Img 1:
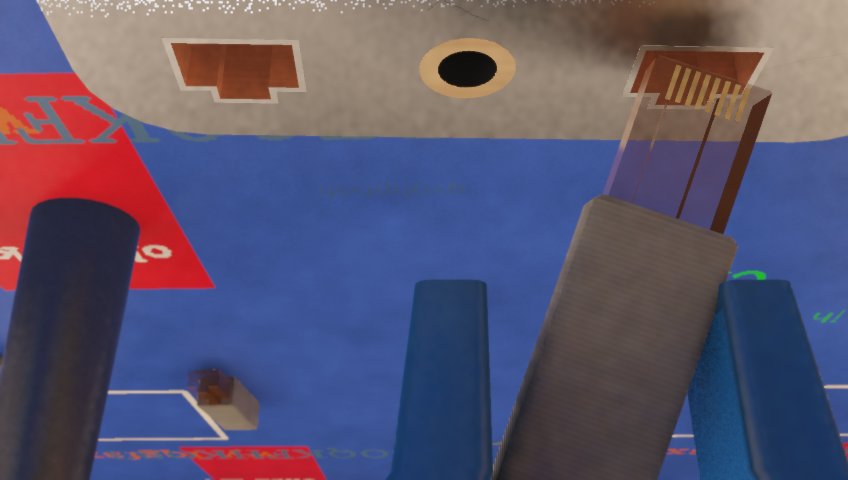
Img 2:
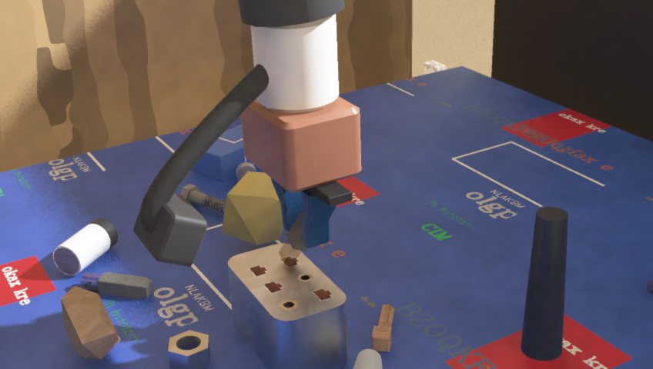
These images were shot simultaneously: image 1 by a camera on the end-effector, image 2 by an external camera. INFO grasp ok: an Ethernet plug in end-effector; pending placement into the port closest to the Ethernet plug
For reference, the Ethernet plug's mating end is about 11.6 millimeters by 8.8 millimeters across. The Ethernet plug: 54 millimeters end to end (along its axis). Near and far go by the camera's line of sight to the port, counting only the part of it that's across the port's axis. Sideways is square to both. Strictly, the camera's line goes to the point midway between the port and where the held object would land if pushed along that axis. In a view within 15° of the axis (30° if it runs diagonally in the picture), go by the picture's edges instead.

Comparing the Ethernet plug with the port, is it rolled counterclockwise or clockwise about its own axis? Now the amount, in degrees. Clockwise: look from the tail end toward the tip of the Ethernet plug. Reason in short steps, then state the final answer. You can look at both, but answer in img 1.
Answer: Across its tip, its midline runs from (651, 61) to (762, 97)
Matched to the port, that would run from (652, 61) to (762, 97)
So it's rolled about 1° counterclockwise
=> Counterclockwise, 1 deg

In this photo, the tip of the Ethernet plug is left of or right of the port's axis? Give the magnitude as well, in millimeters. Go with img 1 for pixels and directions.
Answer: Right, 1.0 mm

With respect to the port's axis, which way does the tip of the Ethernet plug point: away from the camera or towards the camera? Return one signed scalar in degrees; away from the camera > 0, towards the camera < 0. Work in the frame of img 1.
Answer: -18

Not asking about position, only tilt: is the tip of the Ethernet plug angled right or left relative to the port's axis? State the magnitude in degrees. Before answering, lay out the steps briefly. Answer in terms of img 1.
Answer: Tip at (707, 79)
30 mm back along its center line: (609, 360)
If it were straight, that would be at (757, 362)
The difference has a component of 151.9 px left
At about 11.07 px/mm, that's 151.9 / 11.07 = 13.7 mm
Its tail end leans asin(13.7 / 30) = 27° that way, so its tip points right
=> Right, 27 deg

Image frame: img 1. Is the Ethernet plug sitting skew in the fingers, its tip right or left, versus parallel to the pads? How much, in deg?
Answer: Right, 19 deg

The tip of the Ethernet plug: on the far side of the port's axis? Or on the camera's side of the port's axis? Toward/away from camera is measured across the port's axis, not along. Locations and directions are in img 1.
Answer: Camera's side
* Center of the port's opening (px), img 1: (695, 72)
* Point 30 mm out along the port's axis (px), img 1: (740, 340)
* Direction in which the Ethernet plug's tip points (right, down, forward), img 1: [0.33, -0.94, 0.01]
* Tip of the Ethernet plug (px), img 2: (285, 259)
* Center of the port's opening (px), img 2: (289, 261)
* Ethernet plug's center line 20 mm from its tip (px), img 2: (299, 237)
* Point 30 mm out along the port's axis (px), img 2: (287, 222)
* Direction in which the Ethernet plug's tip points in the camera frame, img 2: [-0.49, 0.75, 0.45]
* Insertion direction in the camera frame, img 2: [0.04, 0.91, 0.42]
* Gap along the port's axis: 3.3 mm
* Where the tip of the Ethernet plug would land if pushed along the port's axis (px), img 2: (285, 263)
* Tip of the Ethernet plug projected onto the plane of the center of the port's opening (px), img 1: (702, 53)
